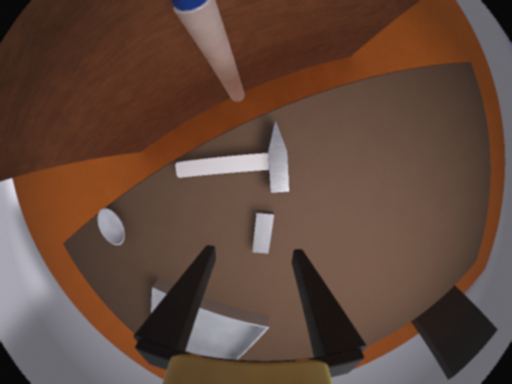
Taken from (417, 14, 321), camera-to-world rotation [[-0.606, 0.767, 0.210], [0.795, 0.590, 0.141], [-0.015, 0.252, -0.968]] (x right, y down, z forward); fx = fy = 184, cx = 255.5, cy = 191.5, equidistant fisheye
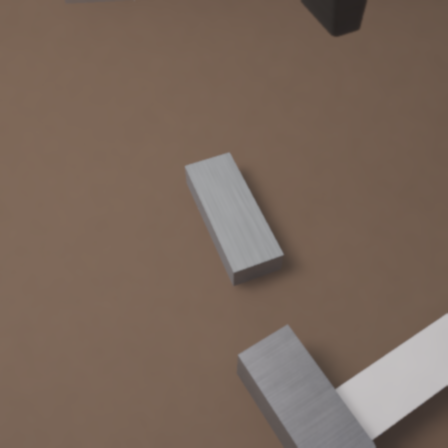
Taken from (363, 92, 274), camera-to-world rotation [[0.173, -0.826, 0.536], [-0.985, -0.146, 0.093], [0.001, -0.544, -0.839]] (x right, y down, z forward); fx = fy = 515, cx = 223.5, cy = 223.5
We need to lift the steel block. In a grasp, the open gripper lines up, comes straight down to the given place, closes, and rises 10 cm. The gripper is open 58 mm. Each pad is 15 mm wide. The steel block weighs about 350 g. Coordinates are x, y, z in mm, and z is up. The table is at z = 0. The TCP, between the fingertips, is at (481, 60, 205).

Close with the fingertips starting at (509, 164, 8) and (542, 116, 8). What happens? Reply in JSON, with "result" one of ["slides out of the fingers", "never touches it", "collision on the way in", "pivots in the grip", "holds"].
{"result": "collision on the way in"}
